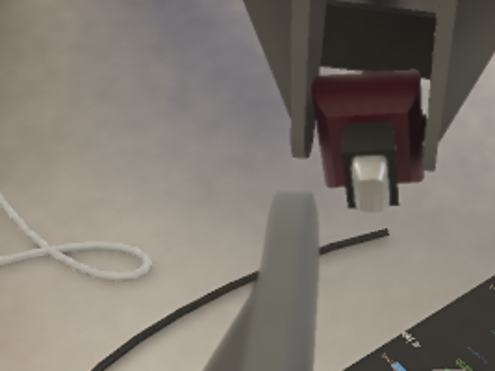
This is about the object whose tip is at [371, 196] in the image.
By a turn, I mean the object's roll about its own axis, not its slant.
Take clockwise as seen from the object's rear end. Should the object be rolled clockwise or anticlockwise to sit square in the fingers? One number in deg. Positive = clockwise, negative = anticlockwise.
-7
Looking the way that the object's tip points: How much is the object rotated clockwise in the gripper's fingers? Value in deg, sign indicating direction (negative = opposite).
7
